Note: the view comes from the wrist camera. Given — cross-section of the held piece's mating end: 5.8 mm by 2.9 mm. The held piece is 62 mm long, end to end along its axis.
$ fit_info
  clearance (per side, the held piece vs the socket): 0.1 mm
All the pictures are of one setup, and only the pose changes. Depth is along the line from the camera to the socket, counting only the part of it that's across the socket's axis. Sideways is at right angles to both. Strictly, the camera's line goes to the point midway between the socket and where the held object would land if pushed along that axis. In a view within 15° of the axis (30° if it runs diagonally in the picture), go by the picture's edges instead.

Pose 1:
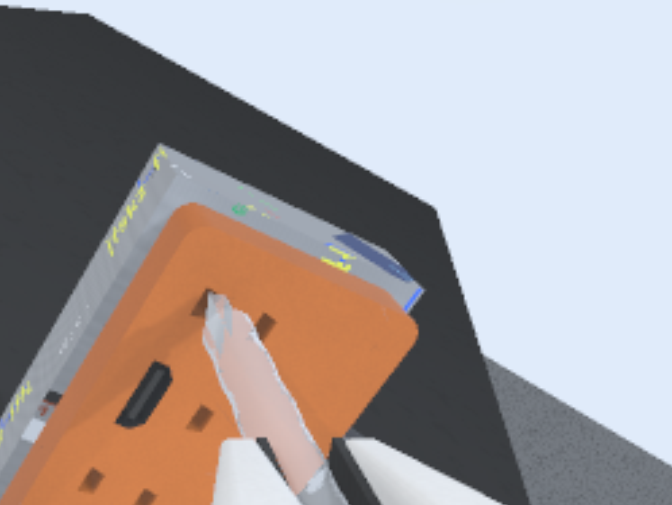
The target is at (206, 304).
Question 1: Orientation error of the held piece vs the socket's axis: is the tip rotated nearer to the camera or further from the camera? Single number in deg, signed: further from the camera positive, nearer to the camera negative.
+0.5
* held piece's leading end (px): (215, 307)
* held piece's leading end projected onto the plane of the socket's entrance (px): (213, 302)

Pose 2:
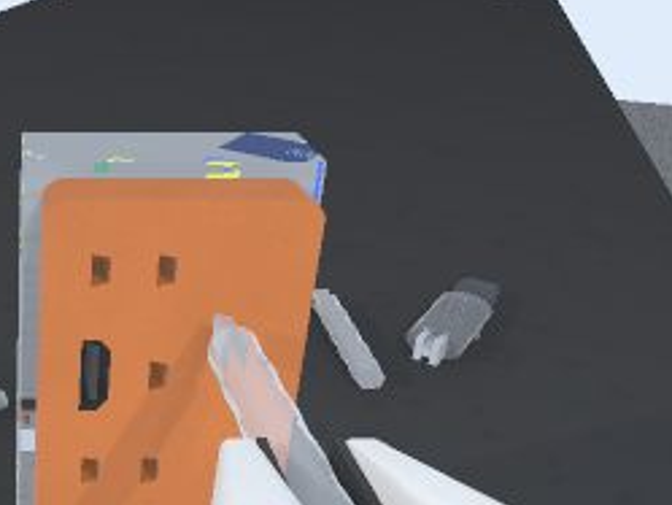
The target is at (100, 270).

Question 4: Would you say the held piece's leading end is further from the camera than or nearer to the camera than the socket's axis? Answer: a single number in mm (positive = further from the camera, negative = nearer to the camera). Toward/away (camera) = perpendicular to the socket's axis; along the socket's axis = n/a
+16.7

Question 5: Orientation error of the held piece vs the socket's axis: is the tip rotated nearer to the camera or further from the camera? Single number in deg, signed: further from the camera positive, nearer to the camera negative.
+5.6
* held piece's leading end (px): (221, 328)
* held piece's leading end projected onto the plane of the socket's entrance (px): (217, 319)

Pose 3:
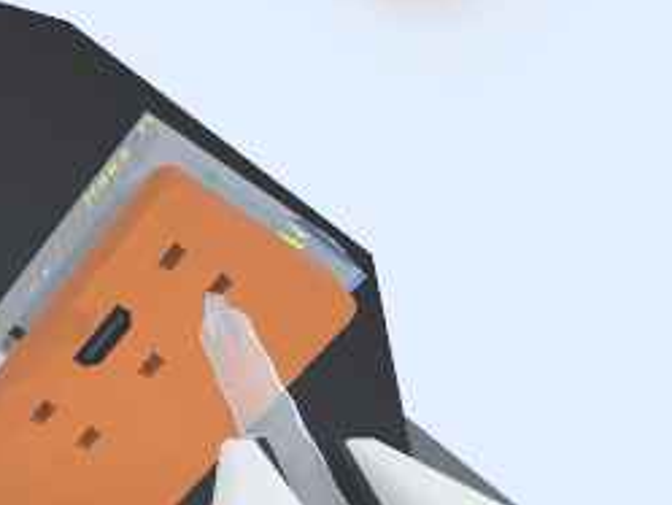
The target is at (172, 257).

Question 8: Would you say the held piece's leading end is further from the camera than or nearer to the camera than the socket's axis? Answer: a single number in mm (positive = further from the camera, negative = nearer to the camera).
+2.4

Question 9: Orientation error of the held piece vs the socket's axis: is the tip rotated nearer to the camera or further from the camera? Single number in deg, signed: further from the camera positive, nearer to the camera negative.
0.0
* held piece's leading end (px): (212, 306)
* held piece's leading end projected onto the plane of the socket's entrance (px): (191, 261)

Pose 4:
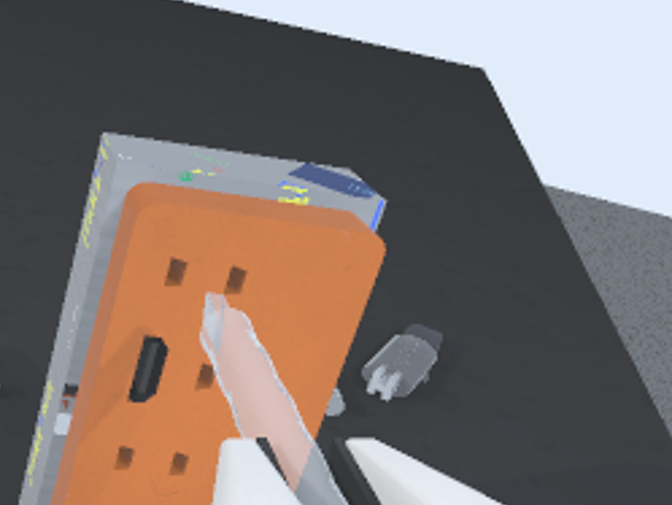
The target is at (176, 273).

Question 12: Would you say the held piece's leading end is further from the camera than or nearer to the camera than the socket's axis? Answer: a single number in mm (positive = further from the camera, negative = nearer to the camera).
+2.1

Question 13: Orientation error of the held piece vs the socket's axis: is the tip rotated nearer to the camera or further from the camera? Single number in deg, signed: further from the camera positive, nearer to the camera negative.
+1.4
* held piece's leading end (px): (212, 306)
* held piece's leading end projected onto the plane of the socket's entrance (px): (195, 274)

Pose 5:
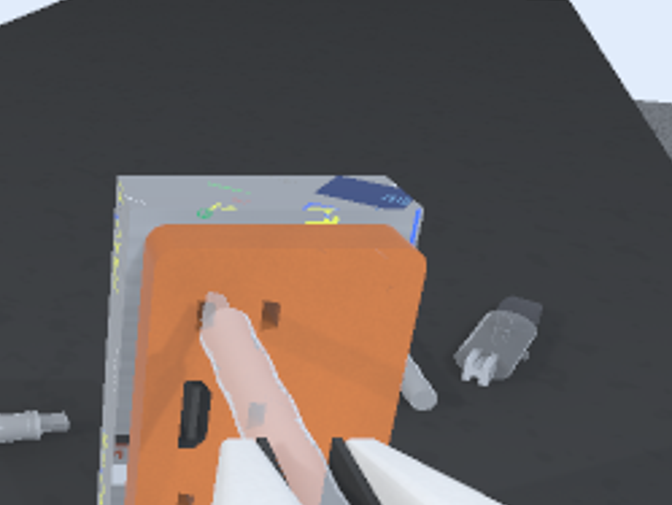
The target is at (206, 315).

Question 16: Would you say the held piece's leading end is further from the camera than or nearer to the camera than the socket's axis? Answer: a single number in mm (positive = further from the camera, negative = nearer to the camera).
-3.4

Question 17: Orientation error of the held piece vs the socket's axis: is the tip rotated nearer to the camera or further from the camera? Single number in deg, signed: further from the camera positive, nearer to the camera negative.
0.0
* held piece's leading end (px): (212, 306)
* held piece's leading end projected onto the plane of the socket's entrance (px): (208, 296)

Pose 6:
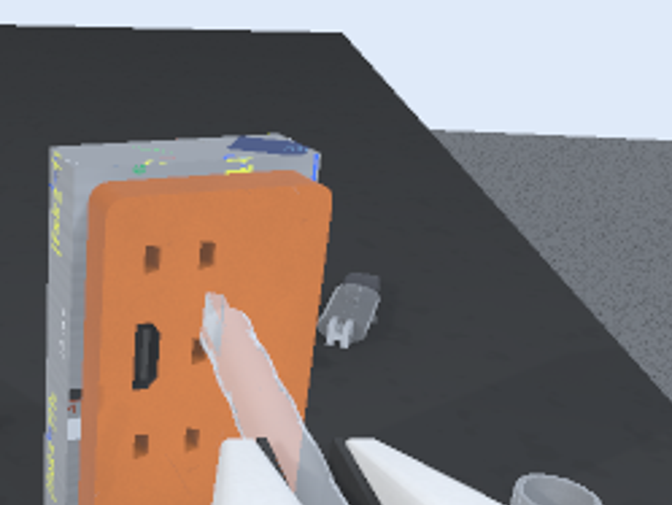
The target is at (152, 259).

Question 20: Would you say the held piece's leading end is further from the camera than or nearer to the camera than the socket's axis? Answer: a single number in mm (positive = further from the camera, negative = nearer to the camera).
+1.4

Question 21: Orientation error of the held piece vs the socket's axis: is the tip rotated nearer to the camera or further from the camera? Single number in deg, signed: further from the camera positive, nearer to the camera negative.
+5.7
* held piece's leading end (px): (212, 306)
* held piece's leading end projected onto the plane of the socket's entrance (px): (161, 258)

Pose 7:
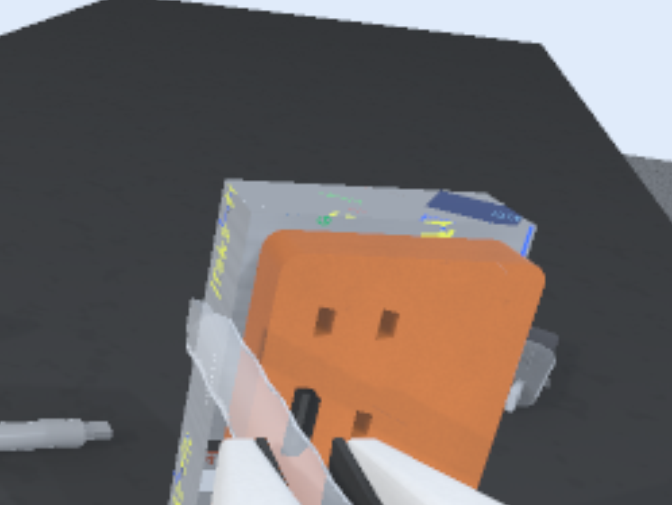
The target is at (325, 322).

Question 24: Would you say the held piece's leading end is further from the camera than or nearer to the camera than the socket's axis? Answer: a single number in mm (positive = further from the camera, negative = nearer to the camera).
-16.1
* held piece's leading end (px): (196, 313)
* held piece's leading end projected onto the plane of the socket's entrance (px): (193, 306)

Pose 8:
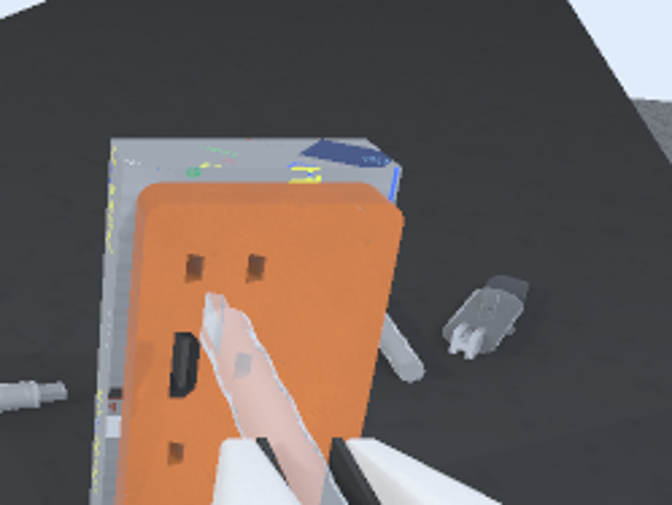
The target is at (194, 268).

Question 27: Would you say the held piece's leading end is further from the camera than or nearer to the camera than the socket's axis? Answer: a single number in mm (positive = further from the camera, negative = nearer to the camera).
0.0

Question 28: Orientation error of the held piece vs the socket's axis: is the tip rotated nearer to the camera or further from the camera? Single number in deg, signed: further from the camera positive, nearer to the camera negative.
0.0
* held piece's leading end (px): (212, 306)
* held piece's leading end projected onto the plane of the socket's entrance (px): (194, 268)
